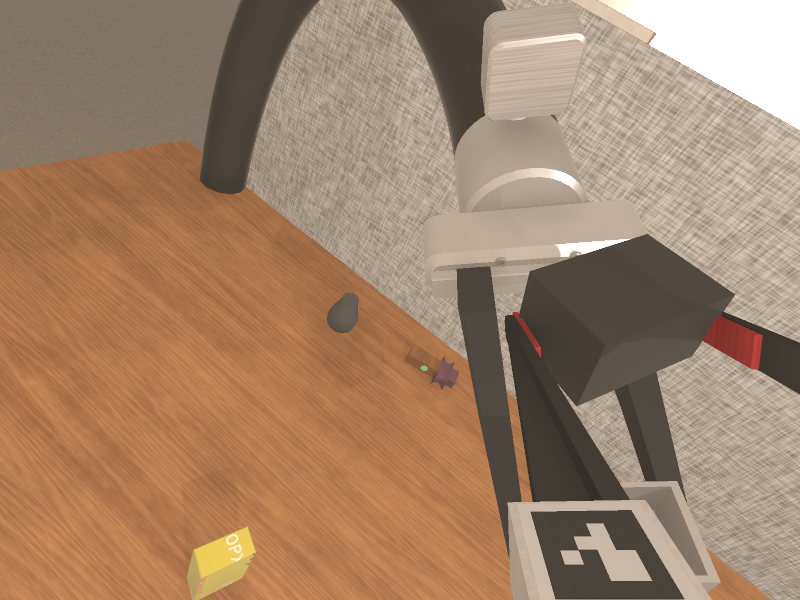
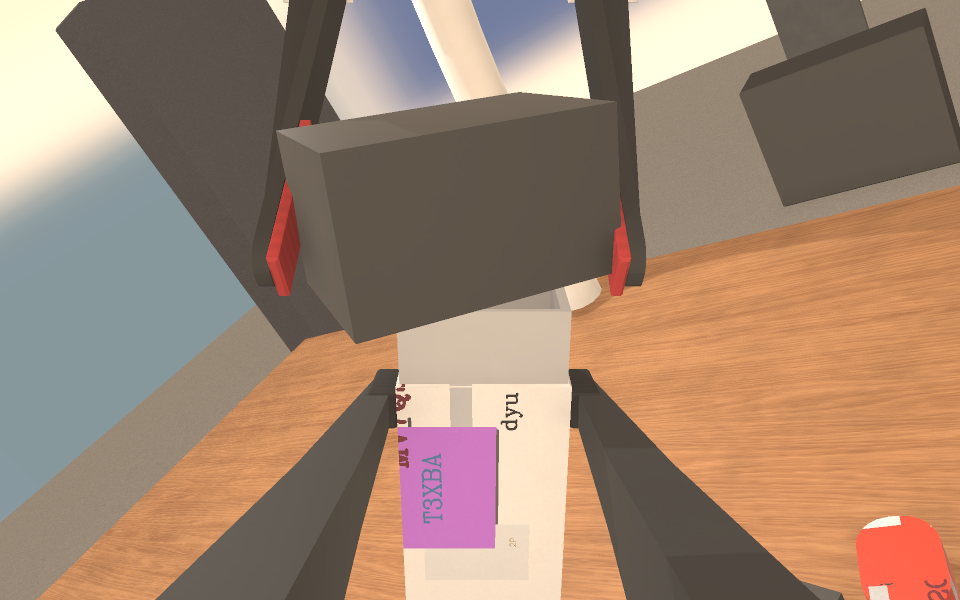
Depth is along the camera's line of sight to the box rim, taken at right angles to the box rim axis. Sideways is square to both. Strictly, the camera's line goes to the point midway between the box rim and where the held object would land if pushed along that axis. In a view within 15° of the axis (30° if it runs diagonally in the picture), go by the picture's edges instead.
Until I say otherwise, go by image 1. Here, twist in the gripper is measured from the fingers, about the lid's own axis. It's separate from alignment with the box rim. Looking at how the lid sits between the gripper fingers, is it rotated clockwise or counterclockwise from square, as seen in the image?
Counterclockwise
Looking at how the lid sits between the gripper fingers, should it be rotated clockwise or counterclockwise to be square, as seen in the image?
Clockwise
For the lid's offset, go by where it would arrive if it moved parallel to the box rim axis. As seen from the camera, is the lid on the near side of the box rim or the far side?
far
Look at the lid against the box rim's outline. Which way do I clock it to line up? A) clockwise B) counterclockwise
A
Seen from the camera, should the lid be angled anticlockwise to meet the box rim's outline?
No
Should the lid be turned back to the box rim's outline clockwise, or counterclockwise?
clockwise
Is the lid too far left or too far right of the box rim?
left
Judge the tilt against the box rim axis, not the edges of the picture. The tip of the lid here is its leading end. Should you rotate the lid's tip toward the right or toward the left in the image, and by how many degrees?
Toward the right, 5°
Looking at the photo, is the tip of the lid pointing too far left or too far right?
It's pointing too far left.
